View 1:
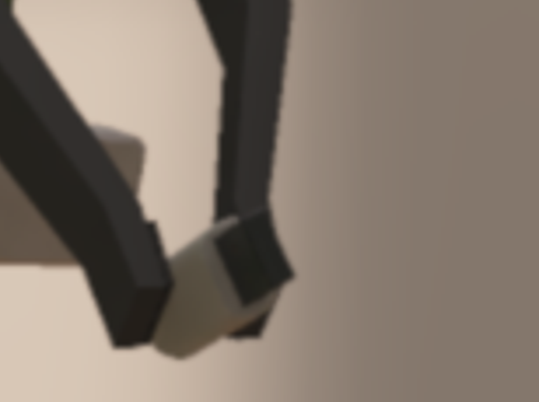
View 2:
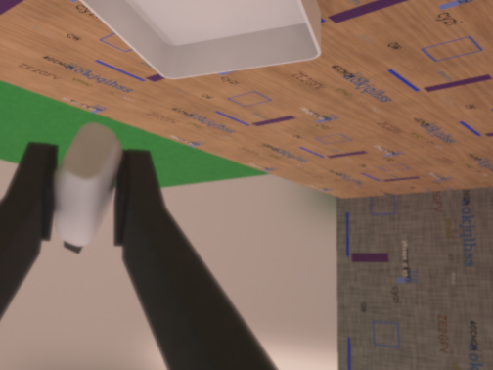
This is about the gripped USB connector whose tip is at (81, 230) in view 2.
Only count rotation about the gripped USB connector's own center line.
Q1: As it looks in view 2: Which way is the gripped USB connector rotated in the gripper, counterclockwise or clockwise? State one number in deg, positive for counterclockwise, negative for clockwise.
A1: -22

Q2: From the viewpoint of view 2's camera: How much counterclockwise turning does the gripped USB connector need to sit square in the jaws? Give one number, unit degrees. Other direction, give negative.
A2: 22

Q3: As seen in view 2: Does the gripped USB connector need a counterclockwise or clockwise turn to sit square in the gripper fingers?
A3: counterclockwise
